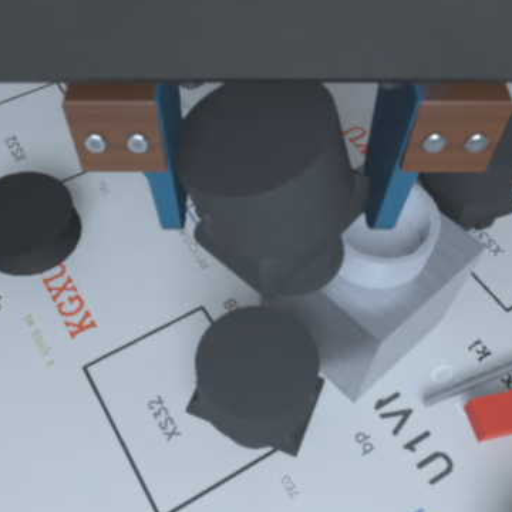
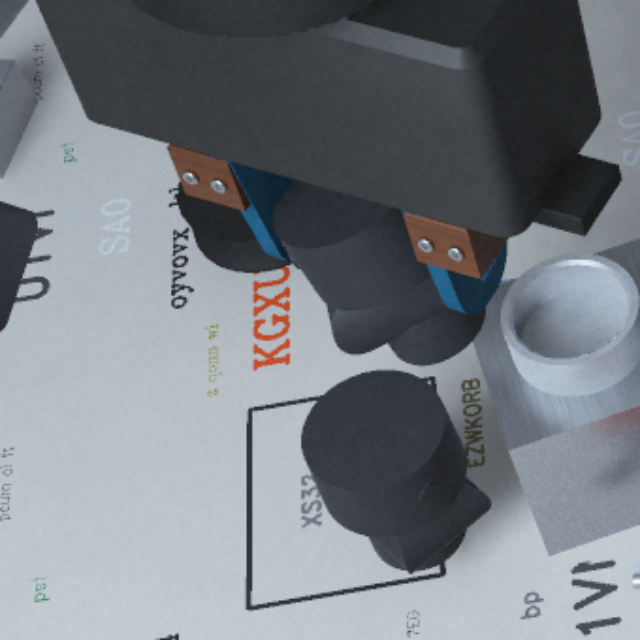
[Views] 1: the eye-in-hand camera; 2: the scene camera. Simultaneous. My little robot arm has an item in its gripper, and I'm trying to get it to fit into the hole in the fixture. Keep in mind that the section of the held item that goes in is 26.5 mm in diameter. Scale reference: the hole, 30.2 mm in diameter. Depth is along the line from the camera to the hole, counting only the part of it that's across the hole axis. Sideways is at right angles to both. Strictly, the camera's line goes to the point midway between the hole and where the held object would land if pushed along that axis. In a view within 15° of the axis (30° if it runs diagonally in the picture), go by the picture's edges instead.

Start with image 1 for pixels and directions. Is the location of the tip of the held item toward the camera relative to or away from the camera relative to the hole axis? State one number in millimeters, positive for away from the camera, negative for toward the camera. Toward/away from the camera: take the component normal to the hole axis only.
-25.3
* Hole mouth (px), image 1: (382, 216)
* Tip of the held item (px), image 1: (300, 259)
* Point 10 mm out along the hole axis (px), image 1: (389, 195)
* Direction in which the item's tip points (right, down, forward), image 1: [0.28, 0.48, 0.83]
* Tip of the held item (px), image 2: (441, 328)
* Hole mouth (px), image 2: (569, 308)
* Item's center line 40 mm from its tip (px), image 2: (365, 222)
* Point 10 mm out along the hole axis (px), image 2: (562, 285)
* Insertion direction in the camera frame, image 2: [0.07, 0.58, 0.81]
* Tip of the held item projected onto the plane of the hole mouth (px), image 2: (444, 336)
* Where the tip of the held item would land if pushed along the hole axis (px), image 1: (299, 266)
